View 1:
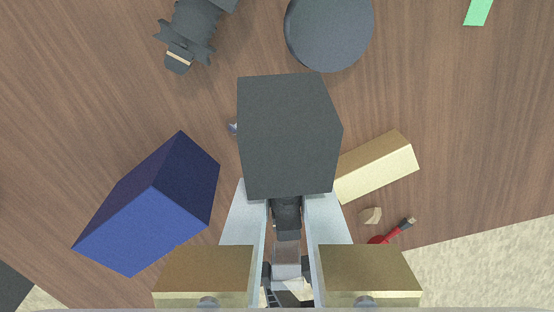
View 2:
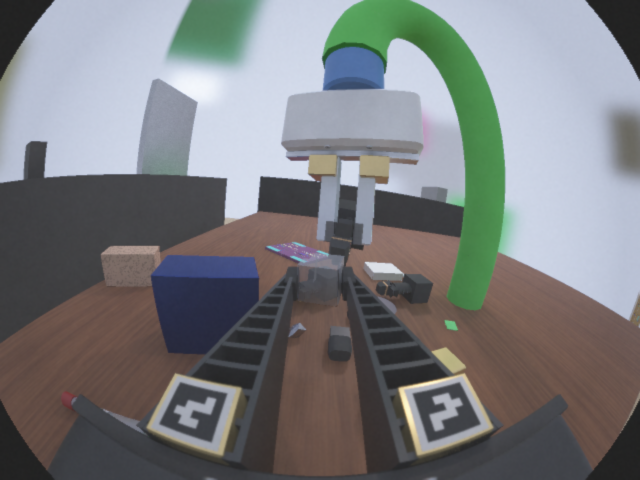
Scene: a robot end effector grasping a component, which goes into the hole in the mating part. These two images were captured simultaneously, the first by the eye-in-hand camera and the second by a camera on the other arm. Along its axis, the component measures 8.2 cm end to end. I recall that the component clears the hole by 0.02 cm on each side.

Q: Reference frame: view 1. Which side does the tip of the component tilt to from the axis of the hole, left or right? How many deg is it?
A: left, 1 degree
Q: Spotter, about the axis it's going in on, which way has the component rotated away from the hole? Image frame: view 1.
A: Counterclockwise
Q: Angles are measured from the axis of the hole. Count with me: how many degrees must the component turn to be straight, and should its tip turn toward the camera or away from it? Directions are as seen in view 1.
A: 11 degrees, toward the camera.
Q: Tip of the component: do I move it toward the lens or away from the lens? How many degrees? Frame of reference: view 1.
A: Toward the lens, 11°
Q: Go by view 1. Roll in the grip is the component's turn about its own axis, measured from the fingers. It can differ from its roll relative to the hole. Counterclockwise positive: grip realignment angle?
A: -6°
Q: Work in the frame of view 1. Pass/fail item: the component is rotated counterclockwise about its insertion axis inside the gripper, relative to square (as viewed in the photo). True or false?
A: True
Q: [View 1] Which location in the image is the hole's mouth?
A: (286, 252)
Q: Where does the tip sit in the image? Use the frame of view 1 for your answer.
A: (285, 222)
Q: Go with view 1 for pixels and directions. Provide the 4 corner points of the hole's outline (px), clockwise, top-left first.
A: (274, 242), (297, 241), (299, 262), (273, 263)
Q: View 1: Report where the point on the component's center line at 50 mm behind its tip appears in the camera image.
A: (284, 162)
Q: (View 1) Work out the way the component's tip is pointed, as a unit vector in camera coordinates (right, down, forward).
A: [0.02, 0.70, 0.71]
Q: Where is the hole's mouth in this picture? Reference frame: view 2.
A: (328, 268)
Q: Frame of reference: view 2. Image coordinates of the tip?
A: (337, 254)
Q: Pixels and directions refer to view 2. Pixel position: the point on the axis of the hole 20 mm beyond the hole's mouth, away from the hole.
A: (335, 258)
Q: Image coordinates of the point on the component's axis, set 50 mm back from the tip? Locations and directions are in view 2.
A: (348, 229)
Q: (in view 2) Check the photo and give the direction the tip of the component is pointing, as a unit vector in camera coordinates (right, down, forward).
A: [-0.27, 0.40, -0.87]
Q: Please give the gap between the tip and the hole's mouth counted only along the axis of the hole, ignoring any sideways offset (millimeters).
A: 27.7 mm
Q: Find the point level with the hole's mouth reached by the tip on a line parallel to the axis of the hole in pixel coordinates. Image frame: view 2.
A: (328, 267)
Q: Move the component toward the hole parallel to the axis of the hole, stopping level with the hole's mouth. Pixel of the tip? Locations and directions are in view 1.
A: (286, 252)
